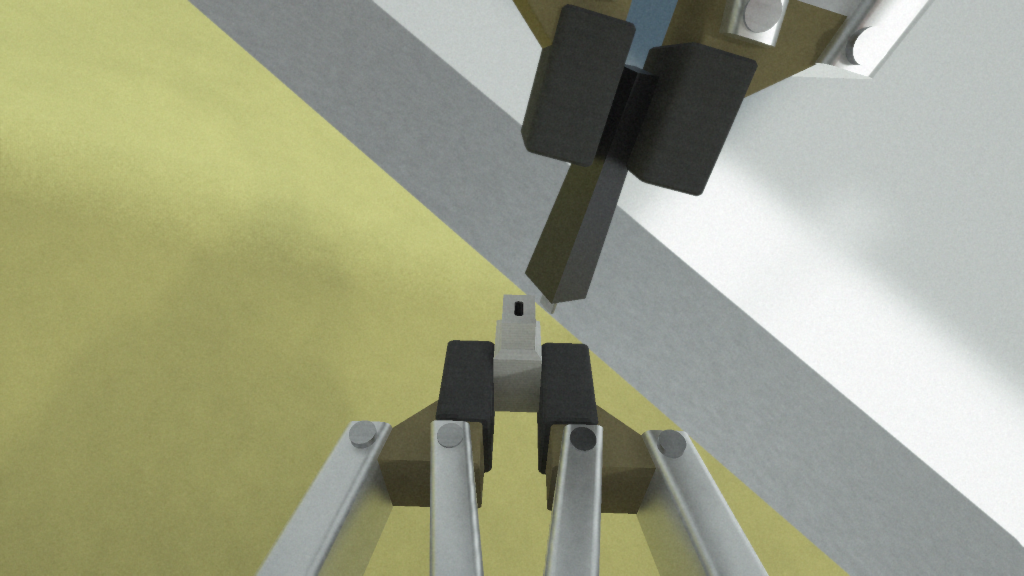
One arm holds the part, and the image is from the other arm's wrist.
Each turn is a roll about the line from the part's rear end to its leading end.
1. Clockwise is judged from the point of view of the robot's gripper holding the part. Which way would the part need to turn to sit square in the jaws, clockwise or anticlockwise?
clockwise

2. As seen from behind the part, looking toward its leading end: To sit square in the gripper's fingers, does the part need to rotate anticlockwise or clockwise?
clockwise

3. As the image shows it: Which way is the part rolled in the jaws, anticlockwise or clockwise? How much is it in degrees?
32 degrees anticlockwise
